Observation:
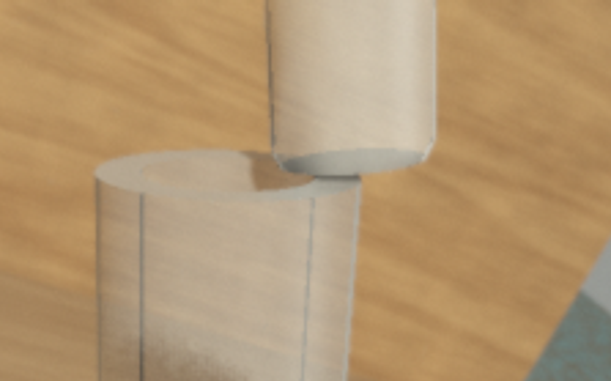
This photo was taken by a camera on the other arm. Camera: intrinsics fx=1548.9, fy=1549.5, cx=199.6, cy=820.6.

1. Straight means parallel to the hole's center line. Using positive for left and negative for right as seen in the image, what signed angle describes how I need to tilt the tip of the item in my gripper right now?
6°
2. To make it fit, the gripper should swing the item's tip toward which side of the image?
Left
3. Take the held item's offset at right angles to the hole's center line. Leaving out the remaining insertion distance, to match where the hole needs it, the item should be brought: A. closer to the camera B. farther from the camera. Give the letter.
A
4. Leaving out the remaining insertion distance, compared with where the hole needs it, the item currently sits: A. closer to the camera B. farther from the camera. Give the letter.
B
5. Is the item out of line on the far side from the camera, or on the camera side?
On the far side from the camera, 2.4 mm.
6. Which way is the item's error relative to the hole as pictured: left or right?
Right
